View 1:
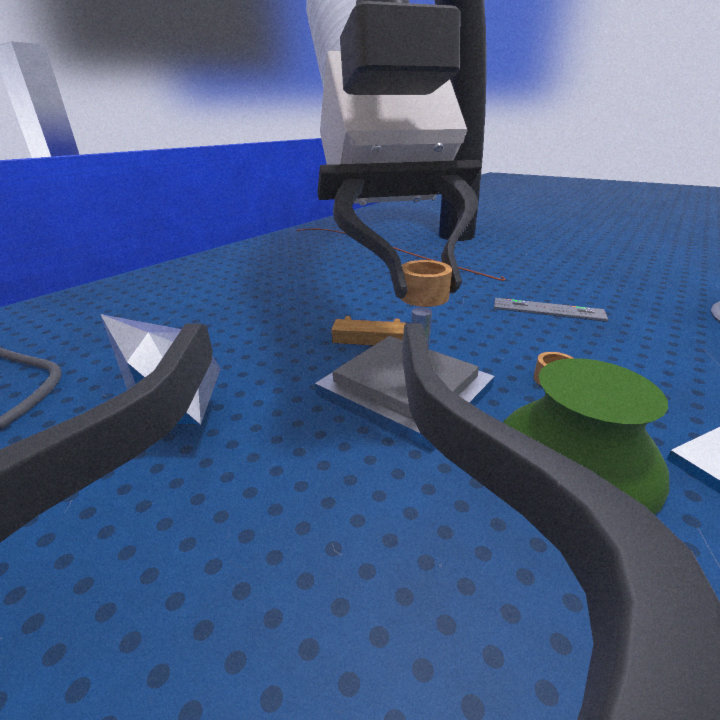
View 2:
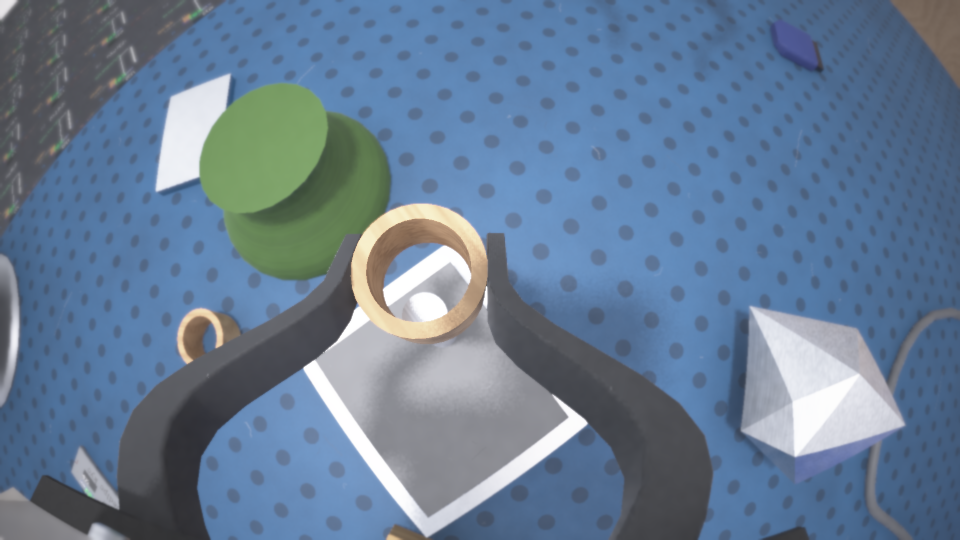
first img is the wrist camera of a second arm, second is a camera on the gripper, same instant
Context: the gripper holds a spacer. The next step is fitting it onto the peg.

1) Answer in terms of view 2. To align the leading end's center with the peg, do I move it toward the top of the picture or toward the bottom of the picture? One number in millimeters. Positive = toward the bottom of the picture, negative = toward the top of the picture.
5.4
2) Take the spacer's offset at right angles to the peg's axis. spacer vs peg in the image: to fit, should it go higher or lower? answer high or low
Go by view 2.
low
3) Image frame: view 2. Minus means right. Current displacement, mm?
-1.9 mm
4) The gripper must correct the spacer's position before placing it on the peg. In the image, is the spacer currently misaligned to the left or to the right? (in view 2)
To the right
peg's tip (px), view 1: [422, 311]
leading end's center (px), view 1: [423, 297]
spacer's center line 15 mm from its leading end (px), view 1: [425, 269]
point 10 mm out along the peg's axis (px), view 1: [423, 294]
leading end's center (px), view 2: [427, 285]
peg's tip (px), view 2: [424, 315]
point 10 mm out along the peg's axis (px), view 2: [418, 310]
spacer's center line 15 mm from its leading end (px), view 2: [418, 269]
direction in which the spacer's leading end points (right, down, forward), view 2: [-0.01, 0.23, 0.97]
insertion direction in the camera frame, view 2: [0.00, 0.23, 0.97]
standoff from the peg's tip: 10.7 mm
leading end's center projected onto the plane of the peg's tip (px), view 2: [432, 293]
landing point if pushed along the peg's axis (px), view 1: [422, 315]
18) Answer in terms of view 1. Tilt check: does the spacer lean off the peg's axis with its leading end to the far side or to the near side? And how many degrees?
far side, 1°
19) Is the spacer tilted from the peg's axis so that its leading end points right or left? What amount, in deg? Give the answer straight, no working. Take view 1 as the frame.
0°
